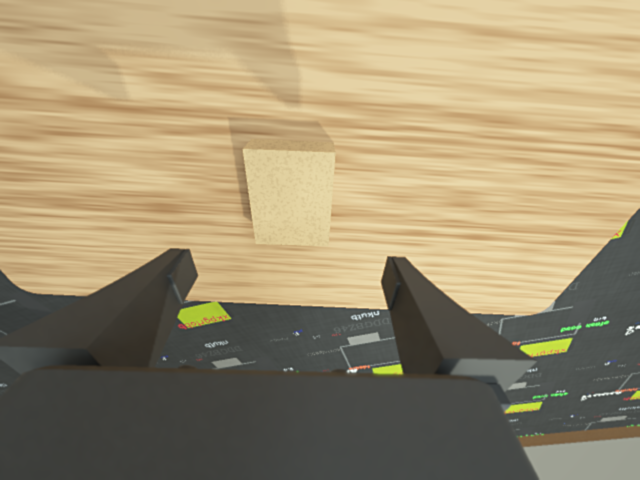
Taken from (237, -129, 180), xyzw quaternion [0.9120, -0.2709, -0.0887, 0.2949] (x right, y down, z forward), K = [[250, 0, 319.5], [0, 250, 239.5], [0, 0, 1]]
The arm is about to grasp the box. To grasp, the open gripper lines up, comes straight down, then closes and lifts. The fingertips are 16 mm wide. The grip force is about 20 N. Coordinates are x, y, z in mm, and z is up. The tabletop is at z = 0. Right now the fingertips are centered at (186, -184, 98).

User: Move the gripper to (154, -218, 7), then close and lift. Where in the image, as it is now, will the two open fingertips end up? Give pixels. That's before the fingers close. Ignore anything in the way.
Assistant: (246, 232) and (344, 236)

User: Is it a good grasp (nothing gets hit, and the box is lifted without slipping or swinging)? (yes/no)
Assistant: yes
